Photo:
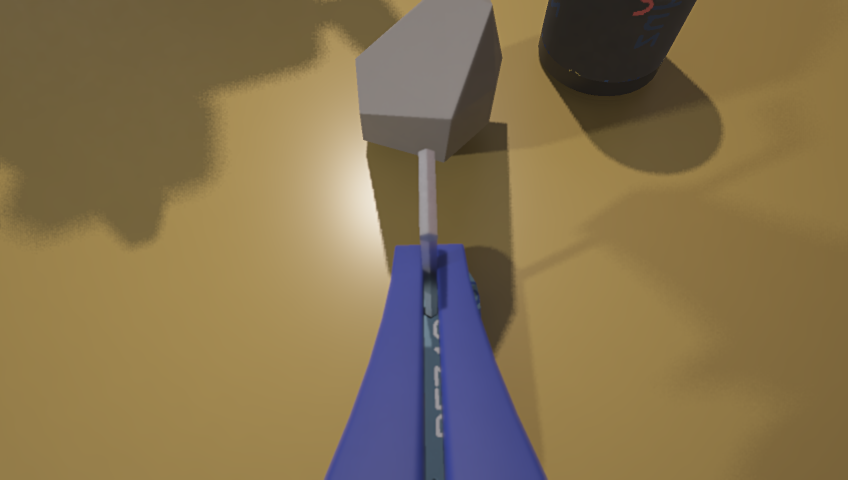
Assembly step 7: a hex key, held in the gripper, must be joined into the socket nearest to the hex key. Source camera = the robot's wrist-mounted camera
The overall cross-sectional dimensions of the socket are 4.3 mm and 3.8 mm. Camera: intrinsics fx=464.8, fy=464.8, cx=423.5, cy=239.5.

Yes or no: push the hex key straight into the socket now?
Yes. It's lined up and straight, so push it straight in.

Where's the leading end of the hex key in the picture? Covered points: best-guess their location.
(431, 310)

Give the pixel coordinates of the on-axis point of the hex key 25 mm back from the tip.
(430, 278)

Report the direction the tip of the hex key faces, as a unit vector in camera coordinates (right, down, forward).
[0.03, 0.45, 0.89]

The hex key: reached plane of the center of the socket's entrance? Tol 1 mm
Yes

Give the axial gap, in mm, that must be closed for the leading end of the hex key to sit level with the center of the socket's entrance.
0.2 mm

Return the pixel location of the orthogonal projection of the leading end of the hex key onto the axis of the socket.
(430, 310)

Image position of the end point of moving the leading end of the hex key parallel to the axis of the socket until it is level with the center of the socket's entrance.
(431, 311)
